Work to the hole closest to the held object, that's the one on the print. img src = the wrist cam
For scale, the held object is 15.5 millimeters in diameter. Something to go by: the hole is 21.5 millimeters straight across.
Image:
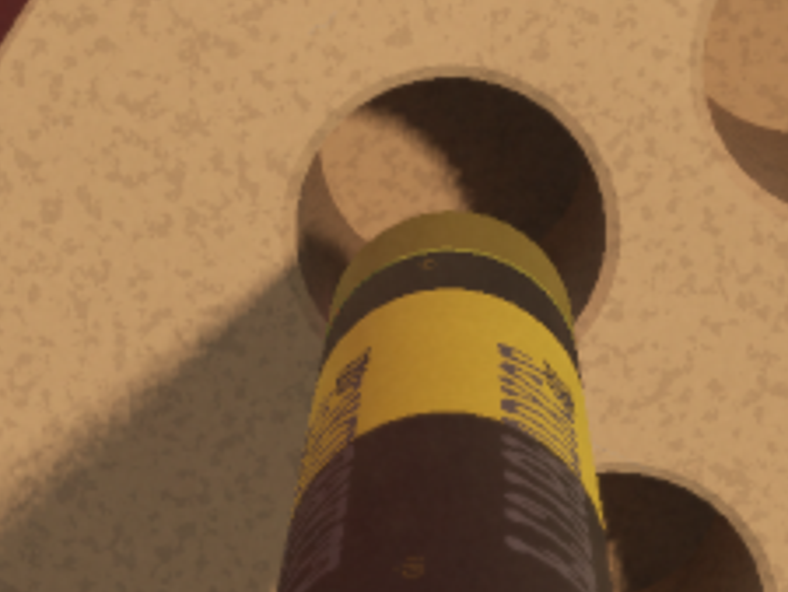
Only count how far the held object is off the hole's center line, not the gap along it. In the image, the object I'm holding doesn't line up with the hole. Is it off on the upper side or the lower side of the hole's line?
lower
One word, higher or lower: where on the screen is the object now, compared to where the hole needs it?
lower
